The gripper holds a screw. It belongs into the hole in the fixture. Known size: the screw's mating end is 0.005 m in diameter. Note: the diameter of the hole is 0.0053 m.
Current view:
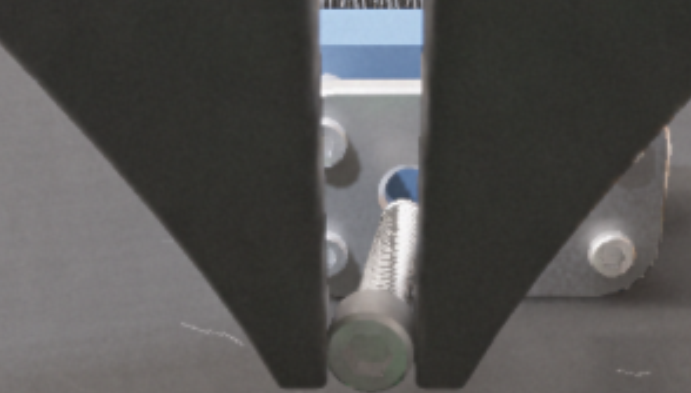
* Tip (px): [404, 222]
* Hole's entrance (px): [408, 193]
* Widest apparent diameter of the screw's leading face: 47 px
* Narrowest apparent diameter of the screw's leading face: 43 px
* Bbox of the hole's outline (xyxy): [384, 170, 432, 216]
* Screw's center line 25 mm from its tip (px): [374, 330]
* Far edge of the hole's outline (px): [410, 216]
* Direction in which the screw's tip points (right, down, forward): [0.13, -0.50, 0.85]
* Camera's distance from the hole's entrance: 15.4 cm
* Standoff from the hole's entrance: 8.6 mm
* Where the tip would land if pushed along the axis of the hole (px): [402, 193]
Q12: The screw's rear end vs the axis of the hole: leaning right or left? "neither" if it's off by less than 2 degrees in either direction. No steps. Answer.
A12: Left
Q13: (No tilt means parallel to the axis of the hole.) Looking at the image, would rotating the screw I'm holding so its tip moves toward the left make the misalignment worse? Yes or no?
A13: No
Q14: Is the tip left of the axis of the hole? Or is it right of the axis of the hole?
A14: Left
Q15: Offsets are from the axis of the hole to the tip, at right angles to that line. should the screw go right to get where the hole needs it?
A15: yes
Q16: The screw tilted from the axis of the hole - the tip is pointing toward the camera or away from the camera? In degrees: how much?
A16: Toward, 1 degree
